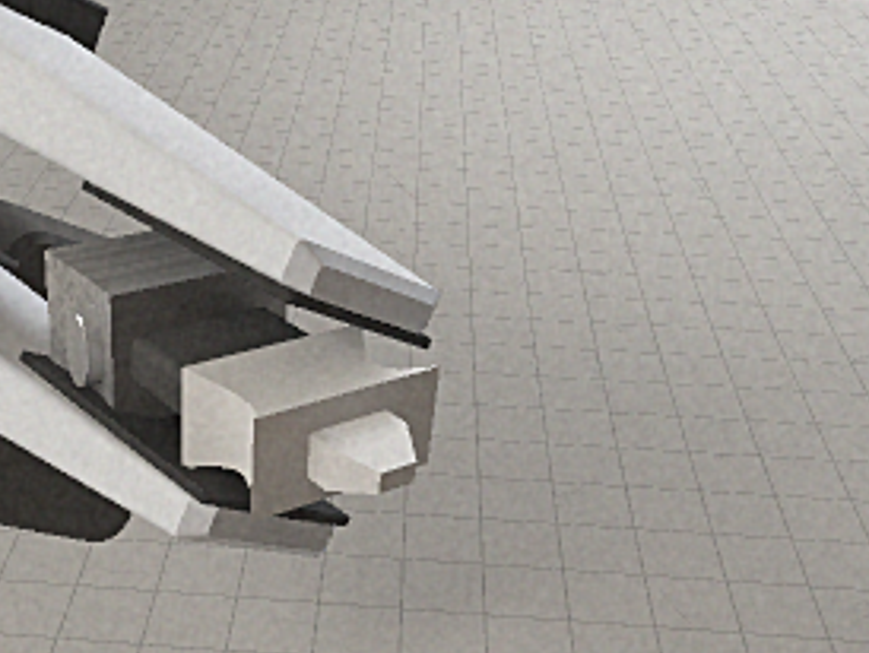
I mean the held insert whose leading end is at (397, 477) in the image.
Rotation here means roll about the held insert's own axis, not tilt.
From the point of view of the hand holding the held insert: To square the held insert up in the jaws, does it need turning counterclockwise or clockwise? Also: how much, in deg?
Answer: Counterclockwise, 26°
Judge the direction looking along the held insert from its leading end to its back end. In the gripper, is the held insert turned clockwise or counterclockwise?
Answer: Counterclockwise
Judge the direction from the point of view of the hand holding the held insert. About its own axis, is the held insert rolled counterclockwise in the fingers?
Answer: No
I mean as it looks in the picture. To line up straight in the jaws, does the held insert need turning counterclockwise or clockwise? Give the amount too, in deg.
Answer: Clockwise, 26°
